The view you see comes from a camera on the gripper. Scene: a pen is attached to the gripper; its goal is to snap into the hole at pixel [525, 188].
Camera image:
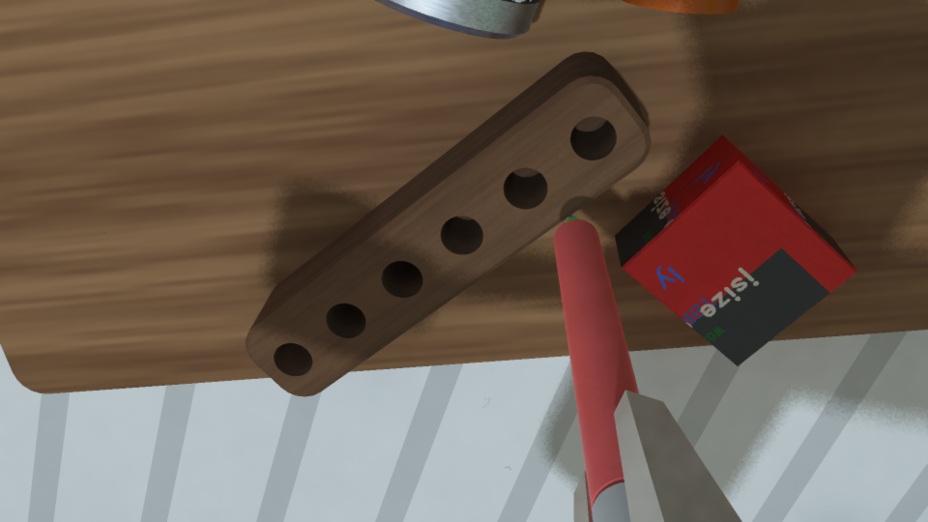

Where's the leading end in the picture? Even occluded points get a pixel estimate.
[571, 217]
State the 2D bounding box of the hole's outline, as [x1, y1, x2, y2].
[503, 167, 547, 209]
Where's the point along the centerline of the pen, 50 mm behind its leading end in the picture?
[591, 315]
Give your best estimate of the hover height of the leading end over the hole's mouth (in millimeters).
8.1 mm
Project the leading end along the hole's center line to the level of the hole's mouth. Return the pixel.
[570, 204]
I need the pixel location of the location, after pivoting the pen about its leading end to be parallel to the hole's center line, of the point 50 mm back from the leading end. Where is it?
[581, 315]
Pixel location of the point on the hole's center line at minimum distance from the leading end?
[525, 200]
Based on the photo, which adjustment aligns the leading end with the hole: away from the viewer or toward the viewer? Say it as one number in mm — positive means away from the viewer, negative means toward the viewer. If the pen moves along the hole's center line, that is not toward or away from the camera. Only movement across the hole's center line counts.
-5.1
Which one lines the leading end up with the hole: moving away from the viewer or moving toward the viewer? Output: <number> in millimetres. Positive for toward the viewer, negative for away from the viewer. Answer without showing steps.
5.1
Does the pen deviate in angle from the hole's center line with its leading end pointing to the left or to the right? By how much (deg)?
left, 2°
